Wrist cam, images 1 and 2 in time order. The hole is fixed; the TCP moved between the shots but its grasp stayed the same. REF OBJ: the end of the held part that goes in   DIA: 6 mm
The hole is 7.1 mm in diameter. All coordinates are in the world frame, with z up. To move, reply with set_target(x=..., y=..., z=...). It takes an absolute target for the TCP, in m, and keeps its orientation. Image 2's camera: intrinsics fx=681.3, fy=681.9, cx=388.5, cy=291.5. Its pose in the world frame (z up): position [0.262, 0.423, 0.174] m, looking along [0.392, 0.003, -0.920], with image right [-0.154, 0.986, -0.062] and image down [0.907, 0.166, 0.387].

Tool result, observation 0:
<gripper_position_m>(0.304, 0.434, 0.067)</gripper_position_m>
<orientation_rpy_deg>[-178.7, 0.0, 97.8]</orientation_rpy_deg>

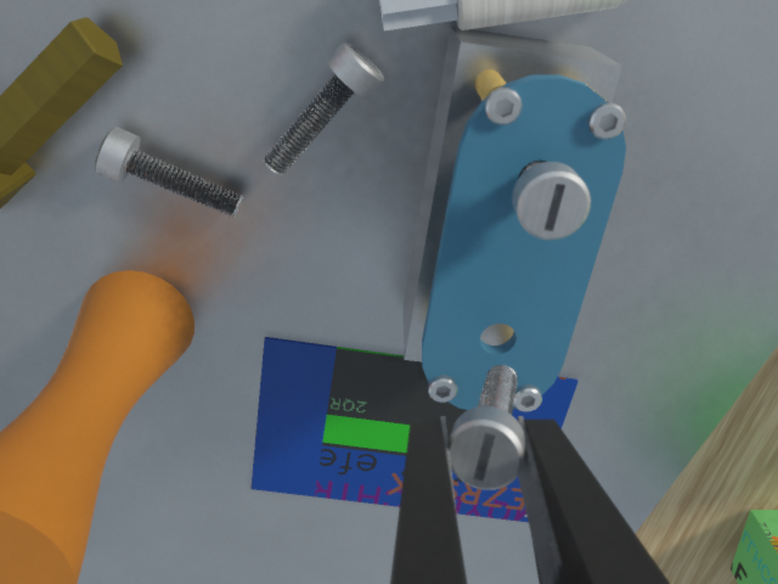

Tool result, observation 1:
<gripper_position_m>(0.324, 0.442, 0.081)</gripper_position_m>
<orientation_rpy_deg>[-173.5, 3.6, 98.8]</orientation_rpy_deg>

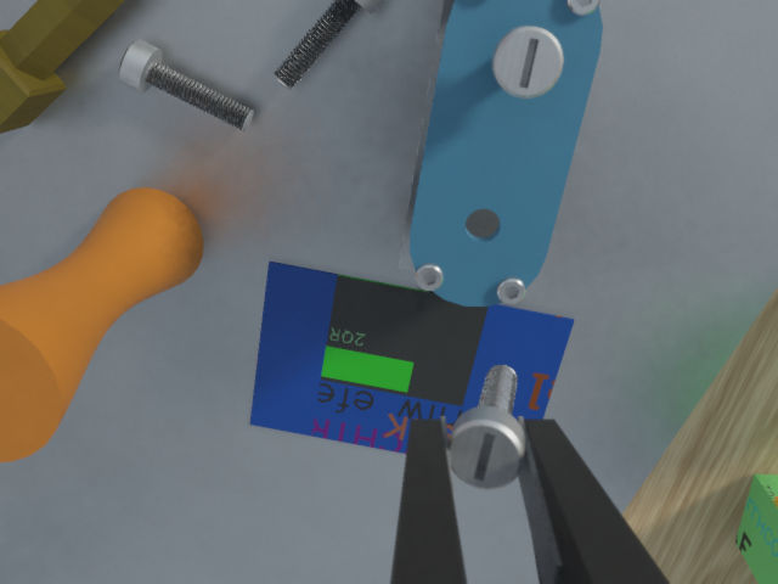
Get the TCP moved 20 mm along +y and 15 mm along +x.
set_target(x=0.339, y=0.462, z=0.081)
